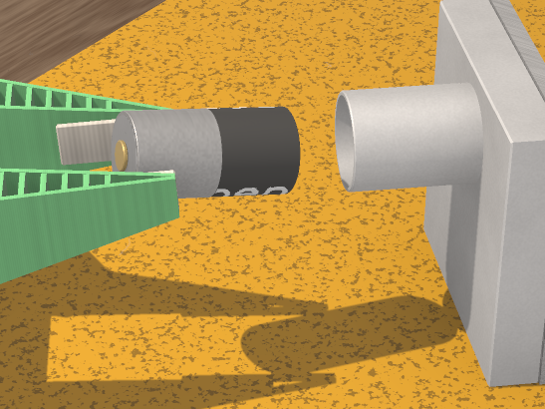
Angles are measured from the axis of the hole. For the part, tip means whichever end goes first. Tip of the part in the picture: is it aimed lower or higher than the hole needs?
lower

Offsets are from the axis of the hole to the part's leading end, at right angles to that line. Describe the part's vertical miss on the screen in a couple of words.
Too far down

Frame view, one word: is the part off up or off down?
down

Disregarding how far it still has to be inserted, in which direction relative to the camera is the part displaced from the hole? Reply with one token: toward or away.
toward

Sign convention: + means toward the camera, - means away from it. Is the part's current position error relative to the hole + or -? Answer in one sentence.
The error is +.

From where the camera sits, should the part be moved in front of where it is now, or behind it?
behind

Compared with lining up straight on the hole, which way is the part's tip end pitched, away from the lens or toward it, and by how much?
Away from the lens, 13°

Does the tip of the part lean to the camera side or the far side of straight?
It leans to the far side, by 13°.

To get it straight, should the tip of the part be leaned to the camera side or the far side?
Lean it 13° to the camera side.
